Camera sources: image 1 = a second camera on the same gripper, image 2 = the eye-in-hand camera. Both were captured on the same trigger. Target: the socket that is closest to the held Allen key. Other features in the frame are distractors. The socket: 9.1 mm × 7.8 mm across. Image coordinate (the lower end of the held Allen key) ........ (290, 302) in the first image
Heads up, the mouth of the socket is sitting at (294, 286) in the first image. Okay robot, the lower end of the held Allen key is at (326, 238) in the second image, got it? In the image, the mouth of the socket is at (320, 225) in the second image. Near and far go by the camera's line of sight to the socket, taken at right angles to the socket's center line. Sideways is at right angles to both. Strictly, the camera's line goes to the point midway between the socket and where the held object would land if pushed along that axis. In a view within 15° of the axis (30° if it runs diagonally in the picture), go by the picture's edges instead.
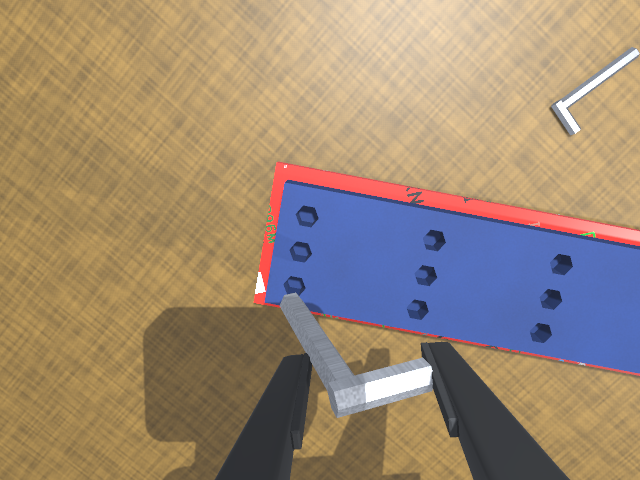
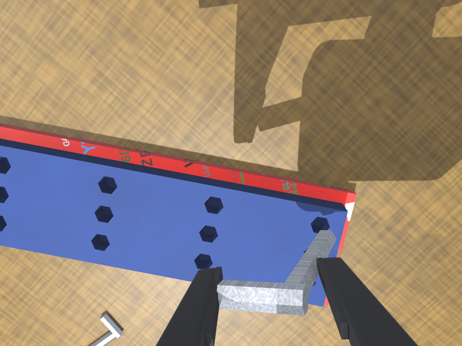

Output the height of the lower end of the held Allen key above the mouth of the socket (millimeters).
18.0 mm

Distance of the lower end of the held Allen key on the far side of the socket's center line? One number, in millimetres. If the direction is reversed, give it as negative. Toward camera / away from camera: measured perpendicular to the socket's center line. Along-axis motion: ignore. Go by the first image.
0.5

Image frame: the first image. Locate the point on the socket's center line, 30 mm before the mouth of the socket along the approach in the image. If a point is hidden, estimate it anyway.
(286, 312)

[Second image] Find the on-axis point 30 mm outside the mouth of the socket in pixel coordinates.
(332, 251)

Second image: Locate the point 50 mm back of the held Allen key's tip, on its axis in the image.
(299, 283)

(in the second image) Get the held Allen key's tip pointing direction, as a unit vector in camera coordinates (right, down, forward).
[0.37, -0.14, 0.92]

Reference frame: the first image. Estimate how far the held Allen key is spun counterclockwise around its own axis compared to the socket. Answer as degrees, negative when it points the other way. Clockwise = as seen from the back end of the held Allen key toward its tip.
17

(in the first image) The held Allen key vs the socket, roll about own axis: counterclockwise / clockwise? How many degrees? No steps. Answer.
Counterclockwise, 17°

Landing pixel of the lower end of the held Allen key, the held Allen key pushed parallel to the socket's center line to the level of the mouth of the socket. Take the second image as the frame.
(319, 224)

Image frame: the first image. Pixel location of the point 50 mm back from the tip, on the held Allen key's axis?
(334, 372)

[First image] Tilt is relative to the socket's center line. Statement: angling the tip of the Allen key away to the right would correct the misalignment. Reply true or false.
true

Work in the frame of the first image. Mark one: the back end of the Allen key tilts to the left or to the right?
right

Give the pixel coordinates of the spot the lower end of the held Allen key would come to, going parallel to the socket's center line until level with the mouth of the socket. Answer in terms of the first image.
(295, 287)

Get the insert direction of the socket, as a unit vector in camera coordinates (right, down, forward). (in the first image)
[0.04, -0.21, 0.98]

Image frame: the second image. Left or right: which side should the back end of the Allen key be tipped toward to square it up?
Right

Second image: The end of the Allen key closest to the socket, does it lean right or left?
It leans right.
